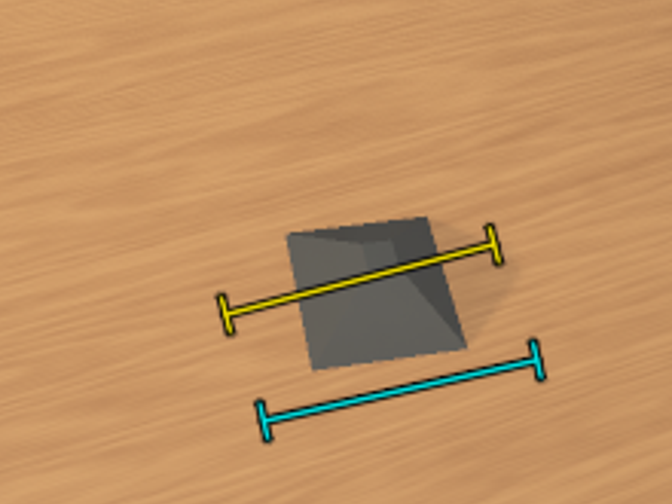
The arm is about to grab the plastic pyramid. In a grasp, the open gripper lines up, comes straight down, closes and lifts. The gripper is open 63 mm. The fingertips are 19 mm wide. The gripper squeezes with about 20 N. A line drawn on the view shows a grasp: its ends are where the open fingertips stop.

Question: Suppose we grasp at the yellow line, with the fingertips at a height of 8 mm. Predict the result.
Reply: It slips out of the fingers as they lift.
